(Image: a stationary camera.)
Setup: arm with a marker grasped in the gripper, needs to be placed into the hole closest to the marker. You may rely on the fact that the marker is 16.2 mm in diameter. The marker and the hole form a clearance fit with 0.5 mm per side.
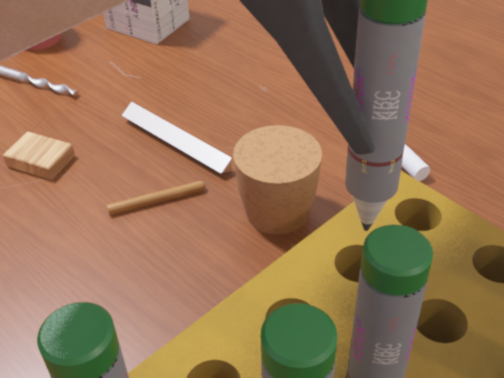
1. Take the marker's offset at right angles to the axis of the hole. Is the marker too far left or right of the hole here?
right

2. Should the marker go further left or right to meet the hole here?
left
